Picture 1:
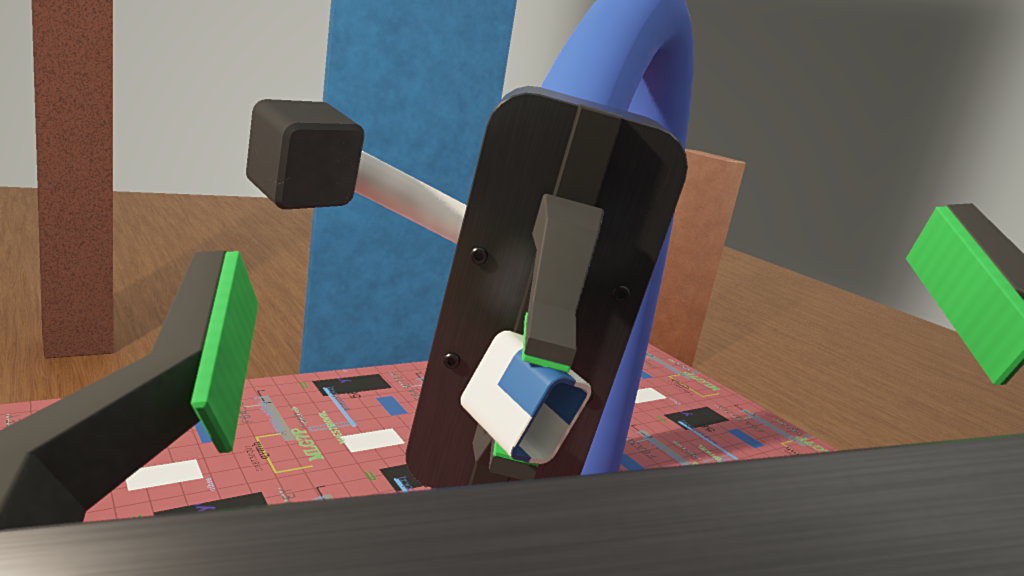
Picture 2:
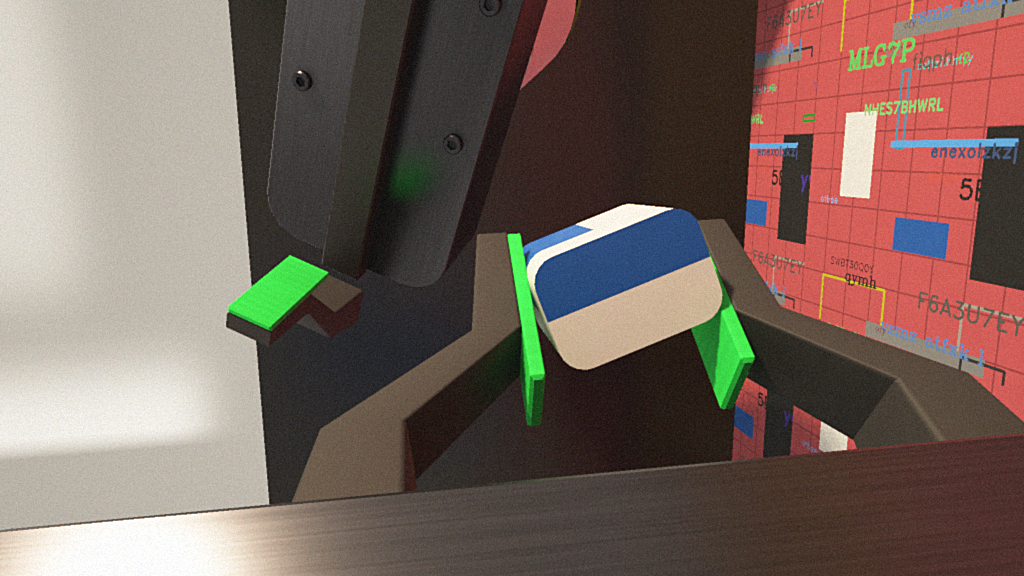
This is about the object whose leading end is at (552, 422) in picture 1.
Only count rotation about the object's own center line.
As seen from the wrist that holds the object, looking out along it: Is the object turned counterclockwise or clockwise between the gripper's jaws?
Counterclockwise
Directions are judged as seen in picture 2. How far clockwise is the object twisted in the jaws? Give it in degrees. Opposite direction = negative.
-18
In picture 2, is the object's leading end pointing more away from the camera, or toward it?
Away
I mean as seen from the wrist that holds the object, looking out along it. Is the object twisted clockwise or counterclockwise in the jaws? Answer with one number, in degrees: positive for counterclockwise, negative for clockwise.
18
